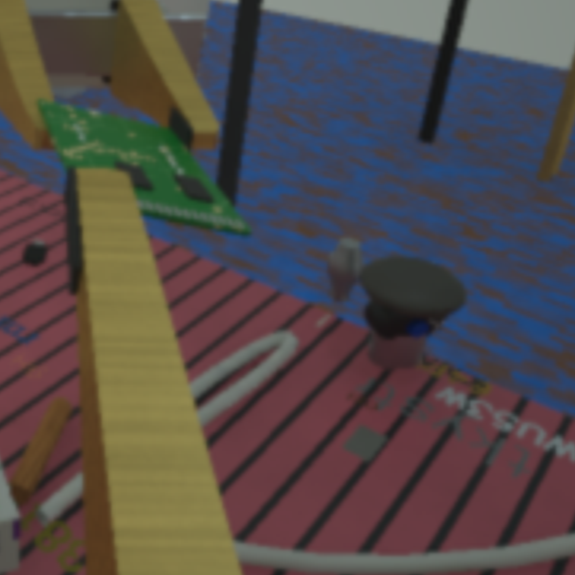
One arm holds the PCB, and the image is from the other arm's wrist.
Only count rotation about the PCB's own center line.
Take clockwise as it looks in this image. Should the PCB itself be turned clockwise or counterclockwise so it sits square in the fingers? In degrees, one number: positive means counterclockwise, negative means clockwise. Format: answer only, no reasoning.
12

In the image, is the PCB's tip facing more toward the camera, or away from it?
Toward

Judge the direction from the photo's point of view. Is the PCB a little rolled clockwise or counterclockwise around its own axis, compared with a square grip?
Clockwise

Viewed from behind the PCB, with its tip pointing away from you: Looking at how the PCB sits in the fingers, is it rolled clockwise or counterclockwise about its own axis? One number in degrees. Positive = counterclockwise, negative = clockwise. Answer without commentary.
12
